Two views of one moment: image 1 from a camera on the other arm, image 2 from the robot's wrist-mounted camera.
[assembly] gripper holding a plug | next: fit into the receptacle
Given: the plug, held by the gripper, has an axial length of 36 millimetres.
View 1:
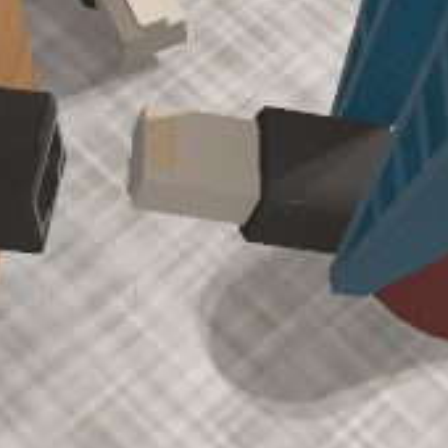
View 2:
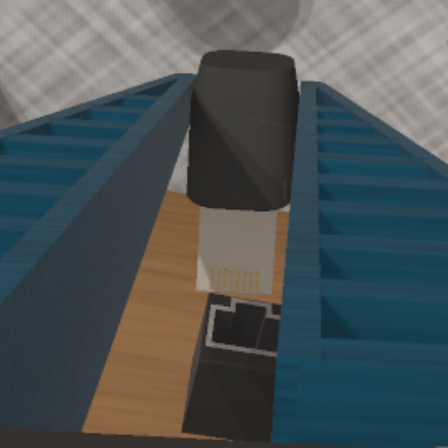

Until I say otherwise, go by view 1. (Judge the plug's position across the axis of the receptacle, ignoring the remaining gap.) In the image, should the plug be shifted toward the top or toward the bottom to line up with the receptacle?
Toward the bottom
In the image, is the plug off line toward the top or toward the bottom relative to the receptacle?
Toward the top
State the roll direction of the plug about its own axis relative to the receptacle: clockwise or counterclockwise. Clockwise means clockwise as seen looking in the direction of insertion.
Clockwise
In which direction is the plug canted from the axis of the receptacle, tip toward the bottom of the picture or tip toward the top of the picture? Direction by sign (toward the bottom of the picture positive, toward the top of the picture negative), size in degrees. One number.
-2
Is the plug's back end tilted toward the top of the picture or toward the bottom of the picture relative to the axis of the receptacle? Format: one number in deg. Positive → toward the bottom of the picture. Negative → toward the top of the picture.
2
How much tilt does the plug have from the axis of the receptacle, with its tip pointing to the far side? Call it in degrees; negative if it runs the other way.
-20
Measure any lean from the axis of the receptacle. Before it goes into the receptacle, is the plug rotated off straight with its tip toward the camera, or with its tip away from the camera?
It's rotated with its tip toward the camera.
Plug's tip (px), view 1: (137, 155)
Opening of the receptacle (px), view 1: (49, 175)
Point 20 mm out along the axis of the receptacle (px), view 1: (209, 194)
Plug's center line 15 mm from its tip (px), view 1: (252, 173)
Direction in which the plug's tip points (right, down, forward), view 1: [-0.96, -0.15, -0.25]
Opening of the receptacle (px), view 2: (249, 331)
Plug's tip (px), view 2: (235, 283)
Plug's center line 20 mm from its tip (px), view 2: (242, 163)
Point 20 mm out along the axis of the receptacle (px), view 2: (274, 240)
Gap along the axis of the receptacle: 10 mm
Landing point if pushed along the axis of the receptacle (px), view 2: (223, 329)
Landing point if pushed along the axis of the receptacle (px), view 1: (56, 145)
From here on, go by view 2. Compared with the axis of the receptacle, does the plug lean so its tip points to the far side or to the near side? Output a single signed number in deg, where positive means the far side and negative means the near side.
-17
